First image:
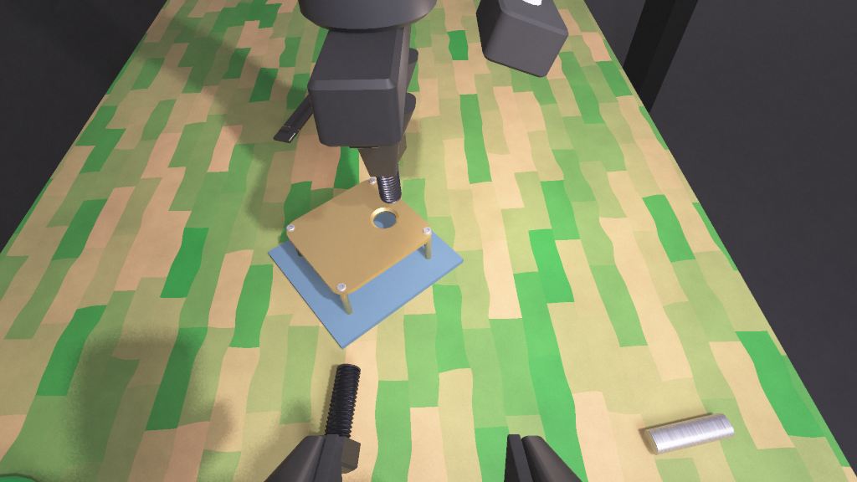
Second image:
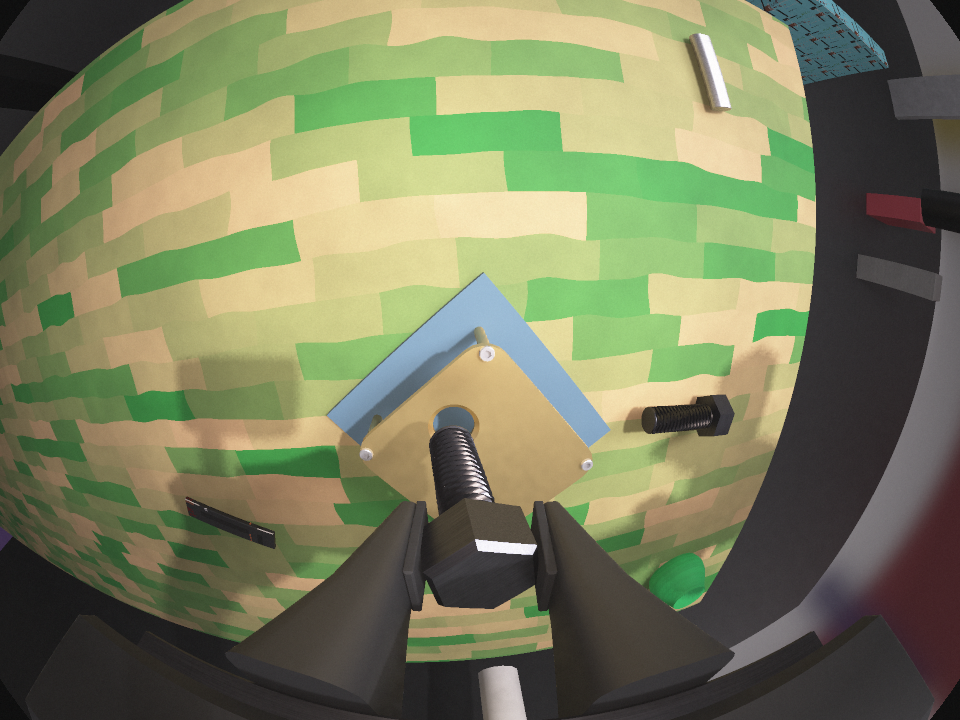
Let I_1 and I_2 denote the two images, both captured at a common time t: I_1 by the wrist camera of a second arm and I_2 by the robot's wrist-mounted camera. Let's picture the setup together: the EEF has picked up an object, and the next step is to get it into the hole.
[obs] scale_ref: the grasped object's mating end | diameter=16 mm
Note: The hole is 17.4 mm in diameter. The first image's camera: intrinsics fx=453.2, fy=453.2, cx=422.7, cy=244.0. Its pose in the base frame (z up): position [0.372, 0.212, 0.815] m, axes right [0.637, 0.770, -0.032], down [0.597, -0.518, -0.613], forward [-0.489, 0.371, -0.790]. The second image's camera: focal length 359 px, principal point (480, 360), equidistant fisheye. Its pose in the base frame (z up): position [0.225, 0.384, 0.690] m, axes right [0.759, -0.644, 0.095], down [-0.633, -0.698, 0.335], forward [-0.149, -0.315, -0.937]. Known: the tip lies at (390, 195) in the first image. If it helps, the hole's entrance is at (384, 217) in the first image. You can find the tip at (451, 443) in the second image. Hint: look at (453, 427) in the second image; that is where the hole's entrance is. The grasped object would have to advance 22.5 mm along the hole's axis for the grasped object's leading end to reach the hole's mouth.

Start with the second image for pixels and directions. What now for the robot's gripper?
Swing the object's rear end 6° to the left, pivoting on its tip. Shift the object 1.3 mm to the right and 6.6 mm further from the camera. Then guide it straight in.
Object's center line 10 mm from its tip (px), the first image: (389, 186)
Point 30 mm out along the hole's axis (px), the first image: (380, 189)
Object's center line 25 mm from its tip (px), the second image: (462, 489)
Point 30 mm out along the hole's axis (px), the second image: (456, 471)
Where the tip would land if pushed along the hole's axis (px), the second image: (449, 413)
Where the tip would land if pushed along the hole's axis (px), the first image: (393, 216)

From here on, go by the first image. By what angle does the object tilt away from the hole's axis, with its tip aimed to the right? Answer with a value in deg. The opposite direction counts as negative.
1
